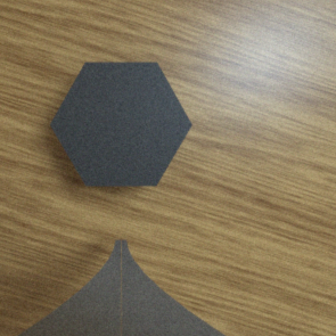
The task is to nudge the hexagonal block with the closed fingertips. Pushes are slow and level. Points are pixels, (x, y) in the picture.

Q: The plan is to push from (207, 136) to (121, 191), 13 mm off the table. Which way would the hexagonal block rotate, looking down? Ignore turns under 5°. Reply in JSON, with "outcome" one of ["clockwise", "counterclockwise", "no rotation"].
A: {"outcome": "clockwise"}
